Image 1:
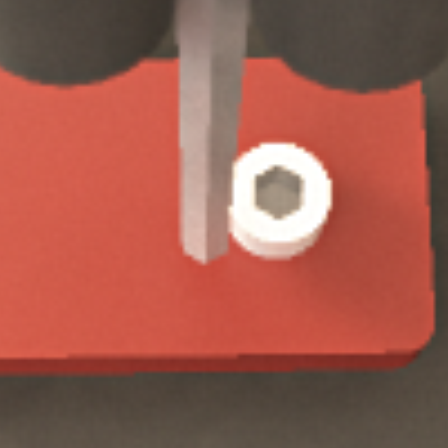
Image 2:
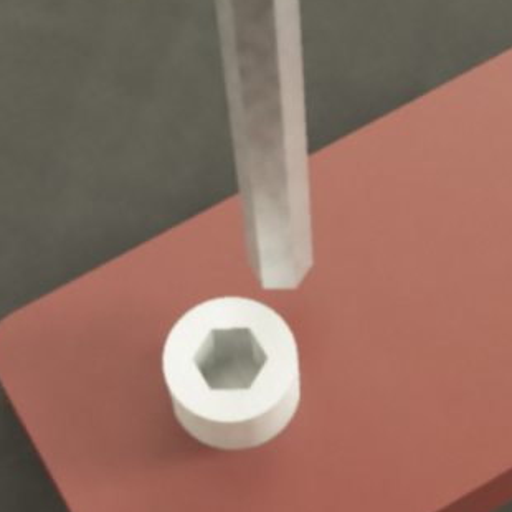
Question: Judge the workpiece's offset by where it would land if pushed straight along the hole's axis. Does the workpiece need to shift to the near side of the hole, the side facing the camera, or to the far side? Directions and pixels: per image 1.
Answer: far
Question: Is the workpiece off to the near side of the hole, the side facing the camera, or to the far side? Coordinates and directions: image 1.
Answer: near
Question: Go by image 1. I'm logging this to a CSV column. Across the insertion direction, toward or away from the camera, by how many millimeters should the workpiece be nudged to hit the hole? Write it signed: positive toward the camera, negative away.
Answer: -5.2
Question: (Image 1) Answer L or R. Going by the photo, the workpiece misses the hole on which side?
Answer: L
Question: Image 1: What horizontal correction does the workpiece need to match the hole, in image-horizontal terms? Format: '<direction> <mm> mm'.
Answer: right 6.0 mm
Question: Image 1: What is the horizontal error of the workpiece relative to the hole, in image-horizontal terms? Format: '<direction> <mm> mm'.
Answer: left 6.0 mm
